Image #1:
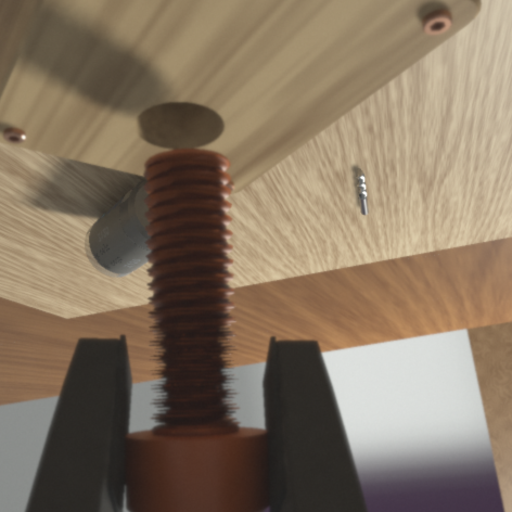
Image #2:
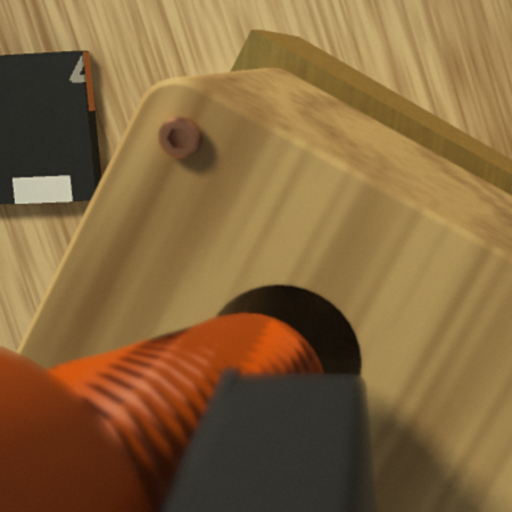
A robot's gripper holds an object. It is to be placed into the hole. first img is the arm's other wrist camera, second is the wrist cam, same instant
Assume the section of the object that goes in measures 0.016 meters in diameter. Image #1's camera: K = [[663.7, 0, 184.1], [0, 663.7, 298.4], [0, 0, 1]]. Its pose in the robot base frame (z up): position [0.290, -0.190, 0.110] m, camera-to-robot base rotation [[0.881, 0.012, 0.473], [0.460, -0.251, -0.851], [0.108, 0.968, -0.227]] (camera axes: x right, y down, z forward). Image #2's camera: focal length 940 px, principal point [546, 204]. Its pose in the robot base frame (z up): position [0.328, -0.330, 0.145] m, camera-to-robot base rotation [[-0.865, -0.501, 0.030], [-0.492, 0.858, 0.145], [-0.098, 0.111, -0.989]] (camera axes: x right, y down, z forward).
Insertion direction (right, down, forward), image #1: [0.00, -0.96, 0.28]
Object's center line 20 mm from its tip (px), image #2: [161, 441]
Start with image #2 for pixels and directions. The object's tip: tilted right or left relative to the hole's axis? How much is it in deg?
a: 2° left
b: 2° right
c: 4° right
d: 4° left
b
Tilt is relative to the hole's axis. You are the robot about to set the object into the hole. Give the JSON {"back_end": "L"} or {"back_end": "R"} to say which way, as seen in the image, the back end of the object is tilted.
{"back_end": "L"}
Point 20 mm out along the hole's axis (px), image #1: [179, 227]
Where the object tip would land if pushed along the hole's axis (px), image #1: [186, 125]
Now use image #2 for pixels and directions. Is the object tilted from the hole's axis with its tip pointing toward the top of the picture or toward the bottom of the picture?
Down
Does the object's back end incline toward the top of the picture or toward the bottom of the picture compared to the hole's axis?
Up
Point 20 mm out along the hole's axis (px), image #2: [219, 440]
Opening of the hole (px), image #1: [179, 127]
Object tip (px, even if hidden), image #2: [248, 391]
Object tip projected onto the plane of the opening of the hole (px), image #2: [270, 365]
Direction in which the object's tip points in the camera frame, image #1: [-0.03, -0.99, 0.11]
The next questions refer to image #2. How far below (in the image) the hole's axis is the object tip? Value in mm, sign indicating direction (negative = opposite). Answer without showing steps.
0.5
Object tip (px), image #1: [186, 161]
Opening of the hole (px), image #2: [282, 361]
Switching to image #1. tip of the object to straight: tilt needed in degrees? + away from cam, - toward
+10°
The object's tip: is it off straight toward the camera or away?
Toward, by 10°.
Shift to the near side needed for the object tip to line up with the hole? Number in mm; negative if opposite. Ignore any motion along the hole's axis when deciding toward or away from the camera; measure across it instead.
-0.6
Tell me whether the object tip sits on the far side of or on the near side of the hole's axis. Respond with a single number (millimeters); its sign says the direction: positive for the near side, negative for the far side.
0.6
